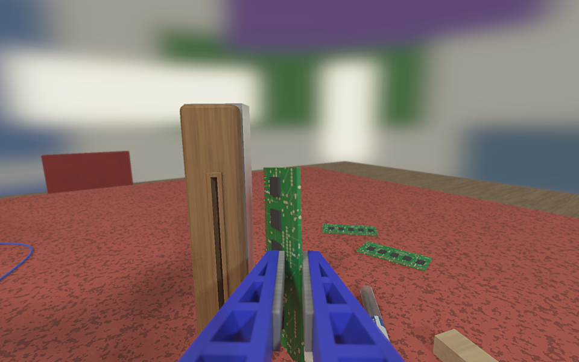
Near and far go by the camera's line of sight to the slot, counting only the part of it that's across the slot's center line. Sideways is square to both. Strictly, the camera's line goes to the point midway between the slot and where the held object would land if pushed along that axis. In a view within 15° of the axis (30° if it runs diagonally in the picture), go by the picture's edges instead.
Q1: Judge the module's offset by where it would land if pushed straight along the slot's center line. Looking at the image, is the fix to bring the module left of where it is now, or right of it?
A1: The fix is to bring it left.

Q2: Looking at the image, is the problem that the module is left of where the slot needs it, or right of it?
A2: It's right of it.

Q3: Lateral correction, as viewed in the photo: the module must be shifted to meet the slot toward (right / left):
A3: Left

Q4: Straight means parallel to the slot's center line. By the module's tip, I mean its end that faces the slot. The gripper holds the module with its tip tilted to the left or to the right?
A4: The tip is tilted to the left.

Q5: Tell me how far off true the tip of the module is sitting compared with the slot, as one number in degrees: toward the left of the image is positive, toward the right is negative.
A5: 21°

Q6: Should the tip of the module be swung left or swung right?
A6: It should be swung right.

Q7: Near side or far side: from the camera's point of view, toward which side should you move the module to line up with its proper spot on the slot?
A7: Far side

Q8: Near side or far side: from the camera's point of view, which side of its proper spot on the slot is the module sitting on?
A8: Near side

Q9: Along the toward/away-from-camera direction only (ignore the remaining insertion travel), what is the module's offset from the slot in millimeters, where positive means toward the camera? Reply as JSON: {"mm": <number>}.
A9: {"mm": 15.3}

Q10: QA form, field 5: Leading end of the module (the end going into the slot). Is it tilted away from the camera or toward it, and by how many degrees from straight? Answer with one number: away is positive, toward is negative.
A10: 19°

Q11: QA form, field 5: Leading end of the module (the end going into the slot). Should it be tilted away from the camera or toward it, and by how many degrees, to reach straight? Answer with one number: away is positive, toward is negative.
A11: -19°

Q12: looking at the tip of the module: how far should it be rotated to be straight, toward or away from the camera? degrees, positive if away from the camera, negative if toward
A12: -19°
